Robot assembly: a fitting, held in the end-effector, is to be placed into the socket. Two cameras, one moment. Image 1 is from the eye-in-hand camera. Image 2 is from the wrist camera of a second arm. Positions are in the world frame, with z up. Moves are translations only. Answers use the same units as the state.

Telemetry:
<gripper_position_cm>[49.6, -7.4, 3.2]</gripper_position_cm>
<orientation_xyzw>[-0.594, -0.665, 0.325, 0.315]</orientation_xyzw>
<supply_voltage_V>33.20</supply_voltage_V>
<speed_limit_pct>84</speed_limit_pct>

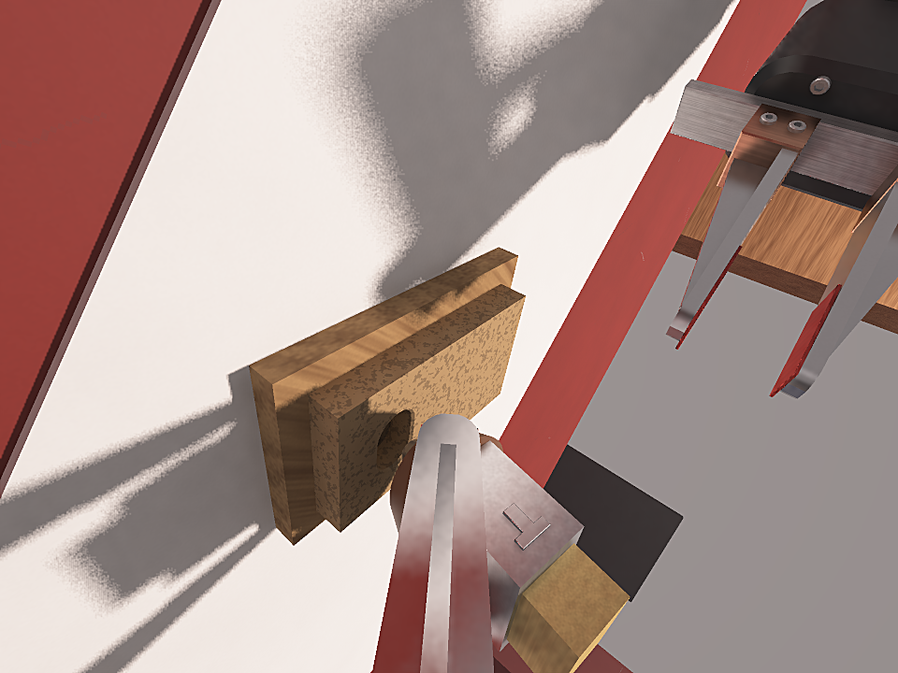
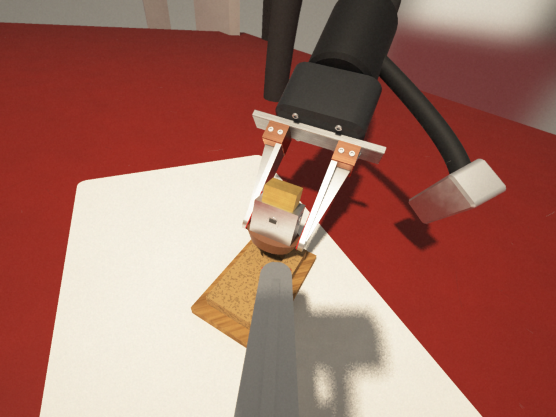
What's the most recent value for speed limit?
84%
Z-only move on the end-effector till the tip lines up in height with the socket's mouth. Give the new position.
[49.6, -7.4, 2.8]
